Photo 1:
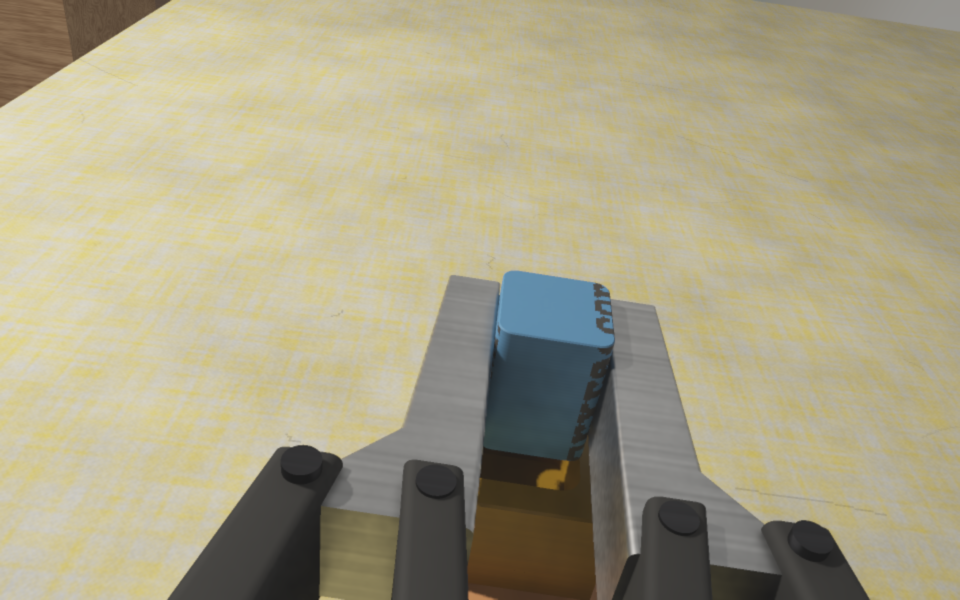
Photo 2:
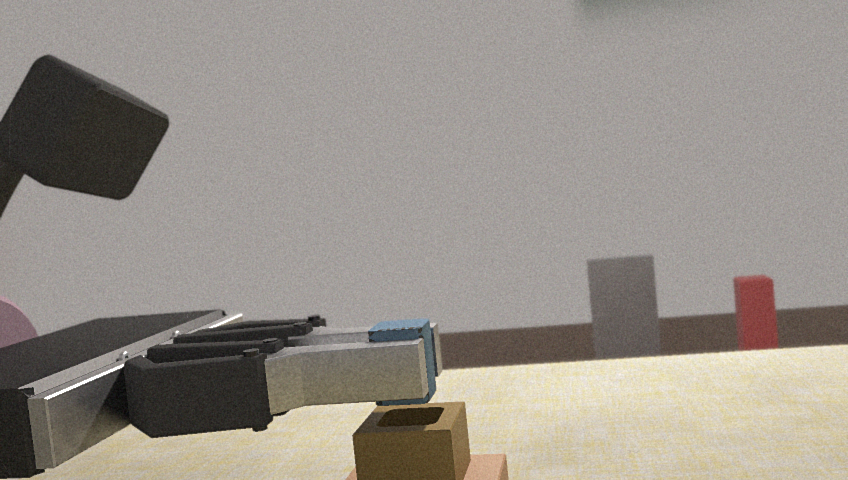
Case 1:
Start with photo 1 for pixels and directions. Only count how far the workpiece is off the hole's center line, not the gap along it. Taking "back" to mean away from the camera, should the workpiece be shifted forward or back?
back
